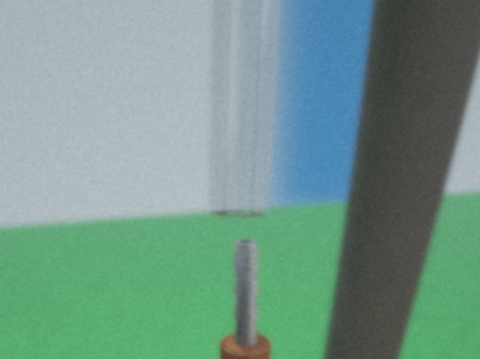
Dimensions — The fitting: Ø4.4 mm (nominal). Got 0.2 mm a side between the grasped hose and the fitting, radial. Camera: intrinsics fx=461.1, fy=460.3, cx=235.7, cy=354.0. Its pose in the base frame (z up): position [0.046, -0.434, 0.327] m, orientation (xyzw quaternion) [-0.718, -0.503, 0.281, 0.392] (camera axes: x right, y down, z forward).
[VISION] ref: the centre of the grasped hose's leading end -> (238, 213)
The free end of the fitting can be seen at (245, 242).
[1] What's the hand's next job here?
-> Tilt the grasped hose's rear end 2° left and 6° closer to the camera, pivoting on its leading end. Shift the grasped hose 1.3 mm right and 10.7 mm closer to the camera. Then guide it straight on.
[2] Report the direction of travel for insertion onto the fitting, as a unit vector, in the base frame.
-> [0.05, -0.03, -1.00]
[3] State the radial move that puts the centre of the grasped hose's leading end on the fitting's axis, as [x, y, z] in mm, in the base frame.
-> [10.5, -2.5, 0.6]
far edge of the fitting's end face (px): (245, 239)
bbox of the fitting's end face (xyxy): [235, 239, 256, 244]
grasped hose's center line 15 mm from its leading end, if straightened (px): (237, 118)
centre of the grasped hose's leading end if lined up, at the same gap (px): (245, 228)
